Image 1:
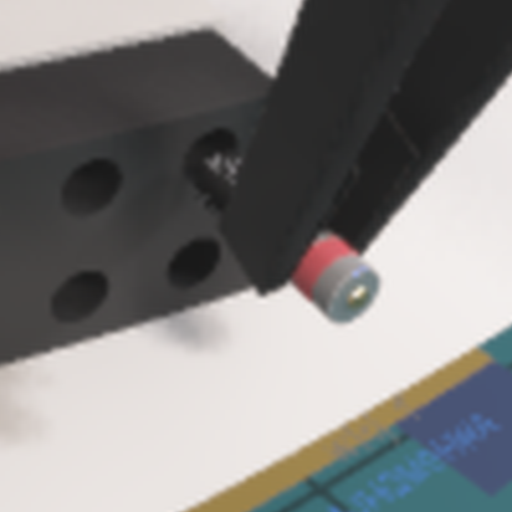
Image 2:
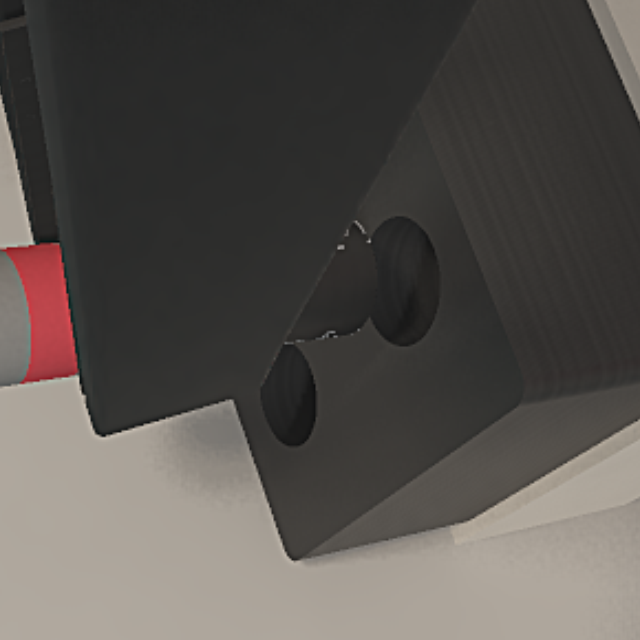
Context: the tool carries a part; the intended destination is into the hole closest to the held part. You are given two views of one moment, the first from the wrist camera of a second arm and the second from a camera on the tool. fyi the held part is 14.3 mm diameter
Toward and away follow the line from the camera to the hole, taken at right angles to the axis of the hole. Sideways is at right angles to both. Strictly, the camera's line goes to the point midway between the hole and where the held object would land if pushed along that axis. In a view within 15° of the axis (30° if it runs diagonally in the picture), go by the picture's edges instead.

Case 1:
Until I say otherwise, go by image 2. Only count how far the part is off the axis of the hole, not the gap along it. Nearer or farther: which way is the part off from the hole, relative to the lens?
Farther
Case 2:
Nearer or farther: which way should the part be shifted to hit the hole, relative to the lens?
Nearer
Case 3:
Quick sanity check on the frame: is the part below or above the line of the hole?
Above
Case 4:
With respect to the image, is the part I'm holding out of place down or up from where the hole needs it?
up
